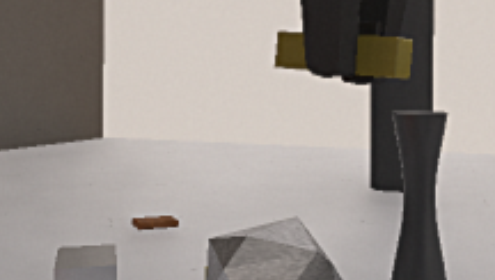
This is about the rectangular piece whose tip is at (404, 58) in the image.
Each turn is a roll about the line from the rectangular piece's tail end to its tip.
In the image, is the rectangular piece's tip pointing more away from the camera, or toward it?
toward
